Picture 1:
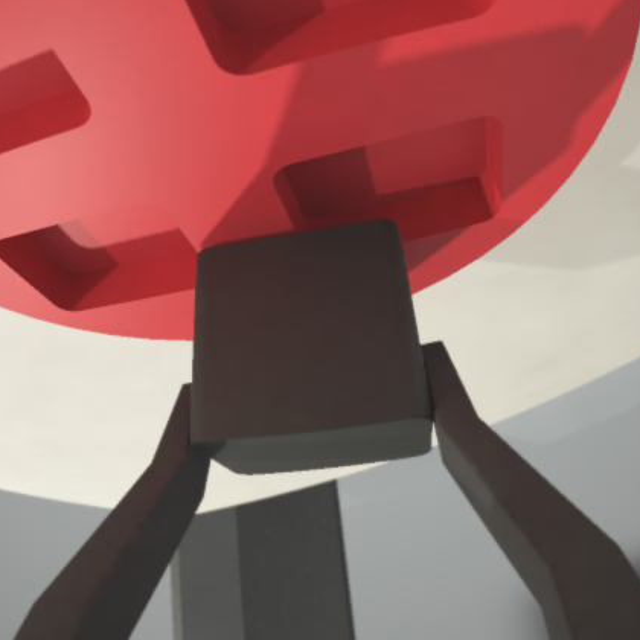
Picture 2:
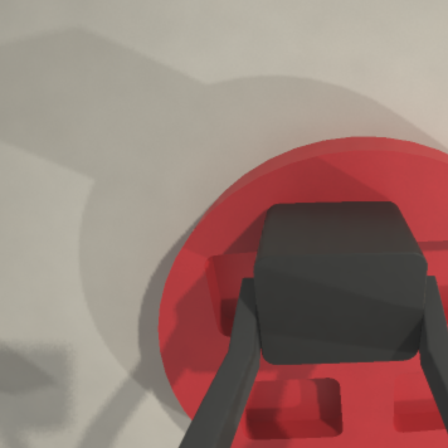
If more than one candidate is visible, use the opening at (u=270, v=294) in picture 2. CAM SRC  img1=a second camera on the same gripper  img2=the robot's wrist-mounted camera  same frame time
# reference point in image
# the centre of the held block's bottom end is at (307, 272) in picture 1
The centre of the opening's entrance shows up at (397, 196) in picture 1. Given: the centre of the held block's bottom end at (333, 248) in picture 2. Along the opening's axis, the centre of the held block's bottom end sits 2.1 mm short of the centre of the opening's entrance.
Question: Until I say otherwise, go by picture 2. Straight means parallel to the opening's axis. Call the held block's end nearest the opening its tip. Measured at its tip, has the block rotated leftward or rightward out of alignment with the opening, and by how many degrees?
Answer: Leftward, 2.1°
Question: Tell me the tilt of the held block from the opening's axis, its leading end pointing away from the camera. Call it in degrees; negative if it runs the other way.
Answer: 0.4
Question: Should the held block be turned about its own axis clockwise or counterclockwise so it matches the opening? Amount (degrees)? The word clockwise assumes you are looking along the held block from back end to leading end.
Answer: Counterclockwise, 3.3°
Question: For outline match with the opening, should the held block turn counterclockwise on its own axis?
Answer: Yes
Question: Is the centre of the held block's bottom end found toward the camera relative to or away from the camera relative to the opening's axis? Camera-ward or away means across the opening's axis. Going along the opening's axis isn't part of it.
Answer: Toward
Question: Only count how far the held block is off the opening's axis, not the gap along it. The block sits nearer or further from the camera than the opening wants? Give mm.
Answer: Nearer, 21.3 mm.
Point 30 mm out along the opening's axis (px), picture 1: (430, 331)
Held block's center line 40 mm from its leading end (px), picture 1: (320, 446)
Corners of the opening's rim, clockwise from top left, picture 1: (266, 170), (503, 110), (501, 217), (311, 263)
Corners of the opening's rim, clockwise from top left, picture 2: (202, 256), (329, 246), (336, 331), (219, 337)
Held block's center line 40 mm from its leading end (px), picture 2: (341, 310)
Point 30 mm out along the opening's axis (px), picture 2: (261, 343)
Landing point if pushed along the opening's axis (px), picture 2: (333, 246)
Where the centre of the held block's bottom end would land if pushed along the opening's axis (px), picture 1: (306, 265)
